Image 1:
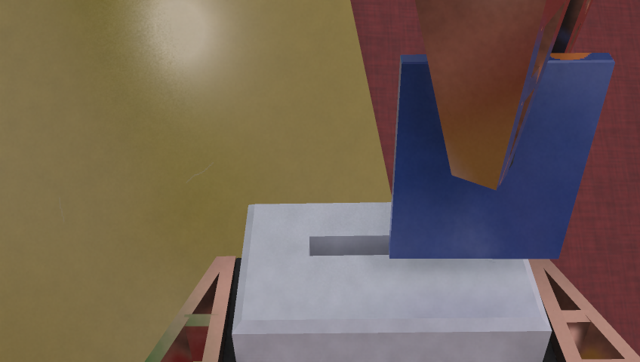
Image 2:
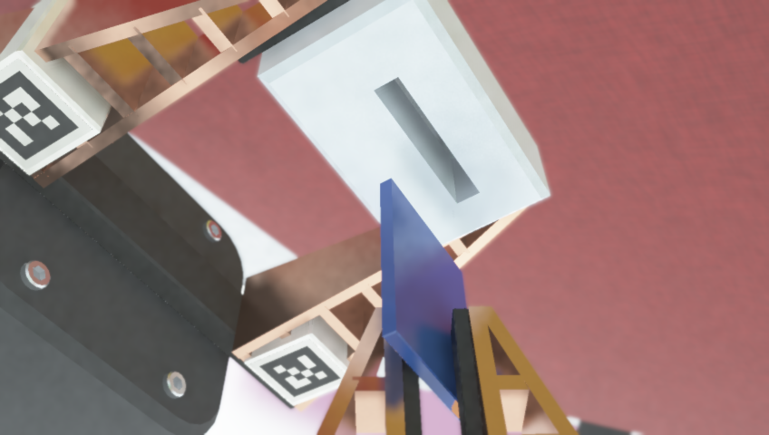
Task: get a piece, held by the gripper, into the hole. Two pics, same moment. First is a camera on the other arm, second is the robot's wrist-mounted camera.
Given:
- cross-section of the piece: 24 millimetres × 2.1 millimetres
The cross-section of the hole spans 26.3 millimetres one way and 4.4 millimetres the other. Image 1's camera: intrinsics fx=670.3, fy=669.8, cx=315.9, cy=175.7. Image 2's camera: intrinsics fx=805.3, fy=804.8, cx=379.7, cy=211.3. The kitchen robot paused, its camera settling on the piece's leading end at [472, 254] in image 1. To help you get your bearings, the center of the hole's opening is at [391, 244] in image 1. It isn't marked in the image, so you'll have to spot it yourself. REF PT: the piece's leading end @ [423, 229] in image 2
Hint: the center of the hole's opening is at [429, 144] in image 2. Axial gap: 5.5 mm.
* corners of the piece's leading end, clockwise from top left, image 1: [388, 249], [554, 249], [558, 259], [389, 259]
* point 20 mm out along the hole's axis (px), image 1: [398, 142]
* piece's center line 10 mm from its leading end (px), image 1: [481, 202]
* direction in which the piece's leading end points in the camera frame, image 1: [0.02, 0.78, 0.63]
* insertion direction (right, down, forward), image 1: [0.02, 0.78, 0.63]
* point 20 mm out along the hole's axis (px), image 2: [437, 225]
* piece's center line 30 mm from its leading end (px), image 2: [434, 373]
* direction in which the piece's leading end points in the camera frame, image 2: [-0.01, -0.64, 0.77]
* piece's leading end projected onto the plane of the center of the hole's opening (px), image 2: [421, 207]
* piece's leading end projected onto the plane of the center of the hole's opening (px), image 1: [467, 280]

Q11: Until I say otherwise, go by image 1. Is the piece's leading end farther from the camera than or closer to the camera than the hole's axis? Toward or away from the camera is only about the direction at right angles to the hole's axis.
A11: closer

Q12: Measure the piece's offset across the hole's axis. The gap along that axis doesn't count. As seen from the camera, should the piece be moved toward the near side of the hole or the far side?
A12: far

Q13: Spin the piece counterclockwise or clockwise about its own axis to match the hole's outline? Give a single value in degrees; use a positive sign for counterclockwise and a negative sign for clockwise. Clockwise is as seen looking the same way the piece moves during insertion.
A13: 1

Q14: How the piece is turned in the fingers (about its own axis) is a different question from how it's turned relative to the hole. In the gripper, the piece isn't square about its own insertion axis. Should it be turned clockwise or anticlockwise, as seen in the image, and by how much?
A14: clockwise, 31°

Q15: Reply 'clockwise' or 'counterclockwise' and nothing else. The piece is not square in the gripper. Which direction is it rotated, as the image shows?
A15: counterclockwise

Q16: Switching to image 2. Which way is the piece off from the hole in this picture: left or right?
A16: left
